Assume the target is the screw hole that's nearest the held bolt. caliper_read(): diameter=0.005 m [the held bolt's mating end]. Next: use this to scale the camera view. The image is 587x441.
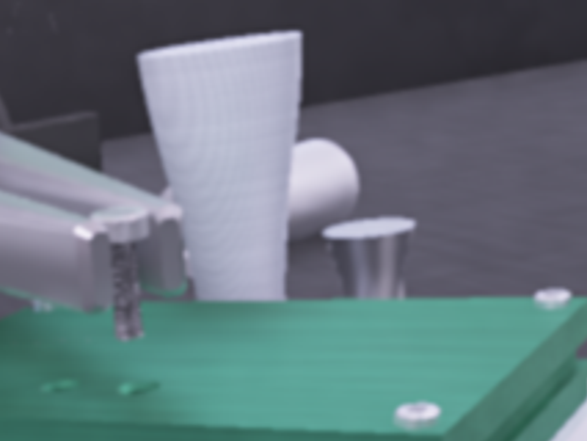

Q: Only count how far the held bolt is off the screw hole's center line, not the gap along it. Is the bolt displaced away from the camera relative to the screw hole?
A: No
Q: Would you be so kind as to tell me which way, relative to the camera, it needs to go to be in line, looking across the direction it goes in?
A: Away from the camera
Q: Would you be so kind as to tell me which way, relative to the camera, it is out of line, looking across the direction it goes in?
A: Toward the camera
